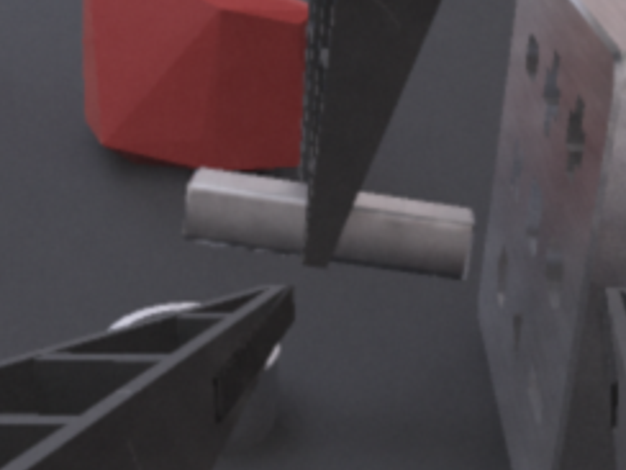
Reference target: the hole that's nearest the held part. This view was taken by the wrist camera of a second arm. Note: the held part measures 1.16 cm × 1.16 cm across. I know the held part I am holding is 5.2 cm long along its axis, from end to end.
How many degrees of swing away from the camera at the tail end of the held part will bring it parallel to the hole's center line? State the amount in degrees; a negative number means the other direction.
-2.3
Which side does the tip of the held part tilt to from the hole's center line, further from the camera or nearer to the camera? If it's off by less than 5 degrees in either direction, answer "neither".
neither
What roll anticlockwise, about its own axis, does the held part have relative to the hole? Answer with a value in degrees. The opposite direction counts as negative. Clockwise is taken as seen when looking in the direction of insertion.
5.7
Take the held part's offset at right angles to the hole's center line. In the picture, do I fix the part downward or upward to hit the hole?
Fix it upward in the picture.
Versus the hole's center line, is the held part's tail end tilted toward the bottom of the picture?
no
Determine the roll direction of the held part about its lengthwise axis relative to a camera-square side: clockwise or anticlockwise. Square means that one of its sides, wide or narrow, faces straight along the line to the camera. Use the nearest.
clockwise
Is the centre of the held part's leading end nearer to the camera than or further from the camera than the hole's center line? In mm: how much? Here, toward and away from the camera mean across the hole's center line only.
Can't tell exactly from this view: somewhere between 5.0 mm nearer and 7.0 mm further. A closer look or another angle would help.
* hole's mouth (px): (533,216)
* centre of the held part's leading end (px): (469,244)
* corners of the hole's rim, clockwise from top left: (533,171), (543,197), (534,262), (524,234)
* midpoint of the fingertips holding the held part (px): (310,249)
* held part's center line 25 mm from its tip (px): (336,225)
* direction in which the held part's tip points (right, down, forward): [0.98, 0.15, 0.13]
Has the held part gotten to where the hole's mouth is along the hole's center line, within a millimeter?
no
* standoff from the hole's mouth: 12.0 mm
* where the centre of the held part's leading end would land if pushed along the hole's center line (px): (531,248)
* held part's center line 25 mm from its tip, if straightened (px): (335,236)
